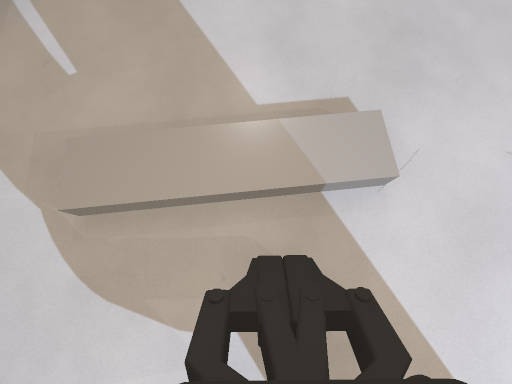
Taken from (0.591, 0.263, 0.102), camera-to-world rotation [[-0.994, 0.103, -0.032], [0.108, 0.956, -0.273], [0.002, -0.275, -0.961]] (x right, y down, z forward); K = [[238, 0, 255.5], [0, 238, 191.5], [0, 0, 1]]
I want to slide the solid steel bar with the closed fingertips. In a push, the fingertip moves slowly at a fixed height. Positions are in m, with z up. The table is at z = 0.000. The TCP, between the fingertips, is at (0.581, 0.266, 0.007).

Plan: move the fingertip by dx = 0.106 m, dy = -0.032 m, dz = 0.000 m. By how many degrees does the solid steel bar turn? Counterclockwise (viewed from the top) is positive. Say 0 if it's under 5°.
0
